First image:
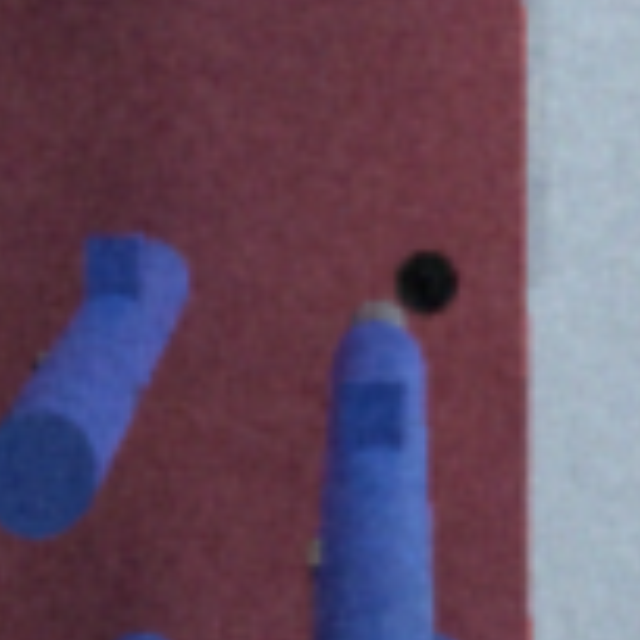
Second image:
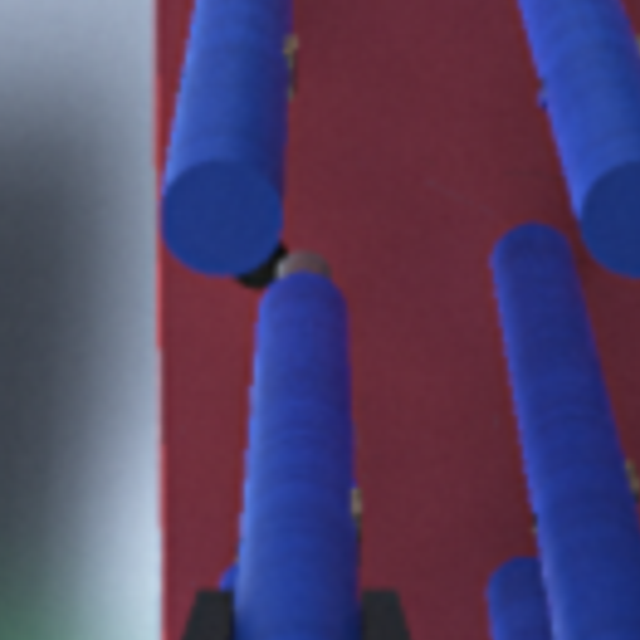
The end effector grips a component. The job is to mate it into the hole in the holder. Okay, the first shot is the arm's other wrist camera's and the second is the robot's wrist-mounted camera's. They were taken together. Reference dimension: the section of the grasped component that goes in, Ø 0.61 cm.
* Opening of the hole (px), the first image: x=426, y=282
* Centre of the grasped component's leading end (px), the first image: x=377, y=328
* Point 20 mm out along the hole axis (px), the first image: x=430, y=326
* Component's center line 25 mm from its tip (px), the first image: x=375, y=433
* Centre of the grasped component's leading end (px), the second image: x=304, y=278
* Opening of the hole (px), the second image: x=257, y=260
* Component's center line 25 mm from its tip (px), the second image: x=302, y=383
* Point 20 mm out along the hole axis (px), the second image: x=249, y=364
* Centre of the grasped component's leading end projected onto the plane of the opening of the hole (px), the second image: x=305, y=237
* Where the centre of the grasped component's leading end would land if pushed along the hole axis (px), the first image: x=377, y=309

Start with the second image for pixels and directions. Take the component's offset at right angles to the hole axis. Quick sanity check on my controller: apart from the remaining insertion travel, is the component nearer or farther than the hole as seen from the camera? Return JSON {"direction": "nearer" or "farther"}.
{"direction": "nearer"}

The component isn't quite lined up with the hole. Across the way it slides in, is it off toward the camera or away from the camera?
toward

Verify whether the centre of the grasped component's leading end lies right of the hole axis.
Yes

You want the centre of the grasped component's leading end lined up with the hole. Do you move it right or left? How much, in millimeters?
5.1 mm left

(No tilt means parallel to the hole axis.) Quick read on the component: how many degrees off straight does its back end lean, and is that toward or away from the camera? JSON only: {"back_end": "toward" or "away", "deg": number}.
{"back_end": "toward", "deg": 8}

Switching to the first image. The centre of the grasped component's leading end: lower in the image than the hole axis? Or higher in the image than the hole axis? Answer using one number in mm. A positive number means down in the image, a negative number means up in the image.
2.7

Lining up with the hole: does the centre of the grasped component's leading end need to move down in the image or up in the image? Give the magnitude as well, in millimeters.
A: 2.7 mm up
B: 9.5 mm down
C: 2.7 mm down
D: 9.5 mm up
A

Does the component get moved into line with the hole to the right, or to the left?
right

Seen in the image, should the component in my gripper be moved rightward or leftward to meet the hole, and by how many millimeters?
Rightward, 5.2 mm
